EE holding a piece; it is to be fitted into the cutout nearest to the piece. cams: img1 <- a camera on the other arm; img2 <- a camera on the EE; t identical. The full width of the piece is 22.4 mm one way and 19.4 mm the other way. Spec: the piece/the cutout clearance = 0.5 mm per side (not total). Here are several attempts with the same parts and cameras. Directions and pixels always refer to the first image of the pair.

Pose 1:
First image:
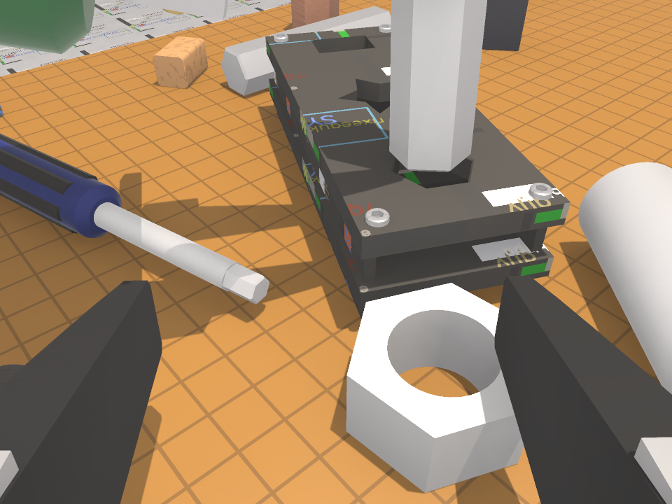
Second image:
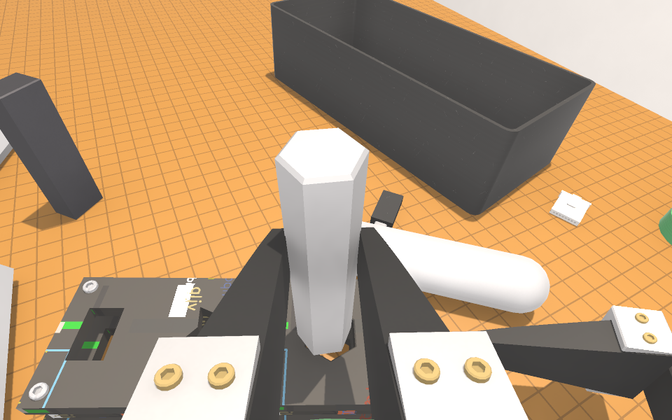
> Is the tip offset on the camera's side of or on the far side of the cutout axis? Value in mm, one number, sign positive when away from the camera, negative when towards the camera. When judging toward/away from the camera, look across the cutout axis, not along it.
2
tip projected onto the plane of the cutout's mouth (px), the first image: (428,160)

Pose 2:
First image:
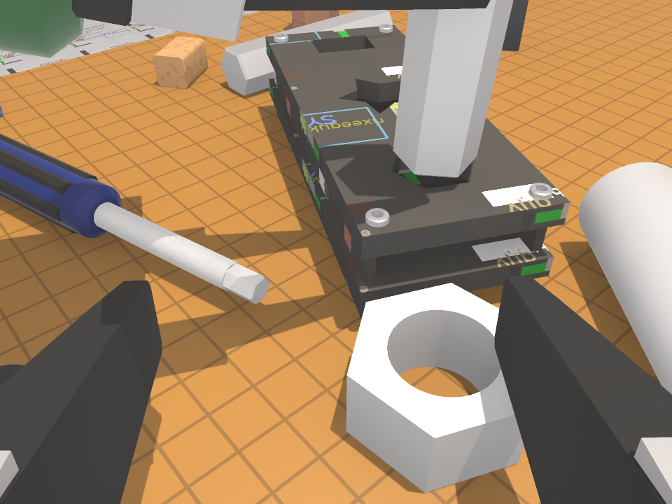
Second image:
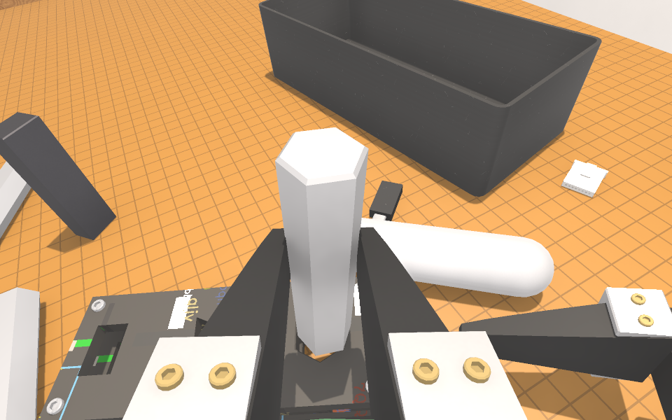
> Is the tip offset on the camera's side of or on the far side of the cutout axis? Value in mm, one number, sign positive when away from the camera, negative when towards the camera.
-3
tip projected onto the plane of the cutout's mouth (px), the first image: (432,170)

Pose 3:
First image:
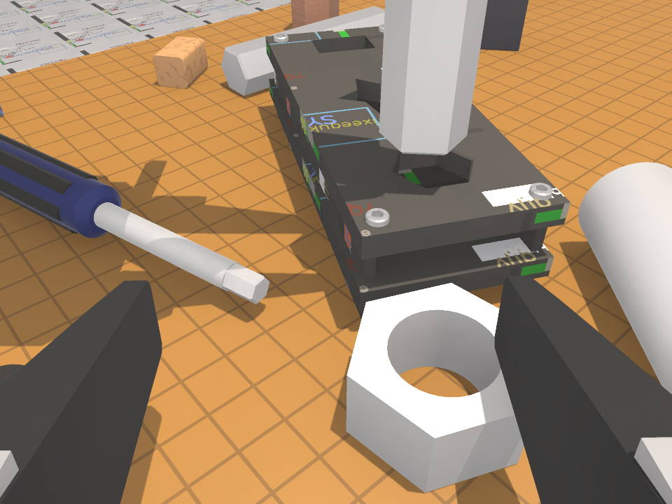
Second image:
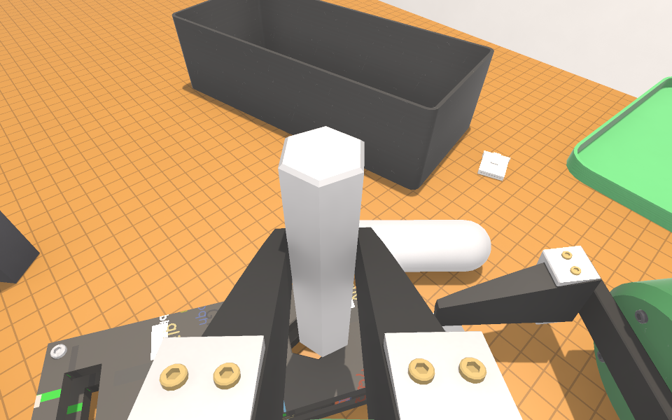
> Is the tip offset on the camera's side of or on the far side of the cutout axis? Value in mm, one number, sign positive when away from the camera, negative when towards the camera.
-6
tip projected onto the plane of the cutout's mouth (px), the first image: (418,175)

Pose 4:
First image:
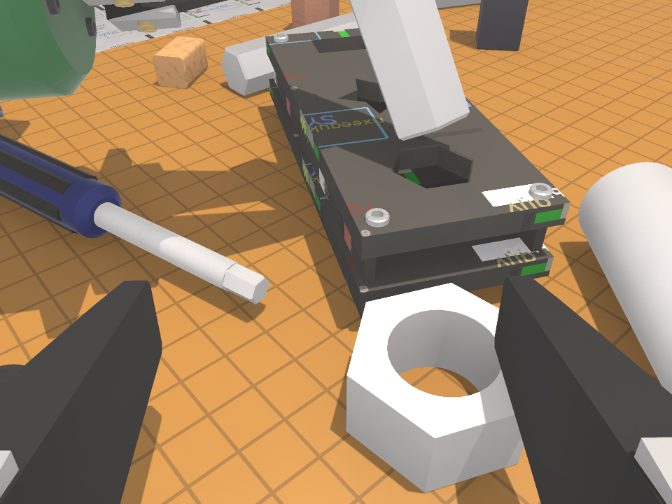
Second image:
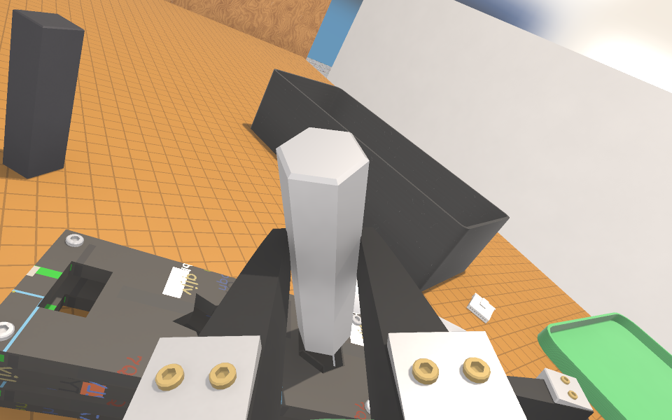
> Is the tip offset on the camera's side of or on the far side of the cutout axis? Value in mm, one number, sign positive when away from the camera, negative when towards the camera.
3
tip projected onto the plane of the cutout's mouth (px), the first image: (429,158)
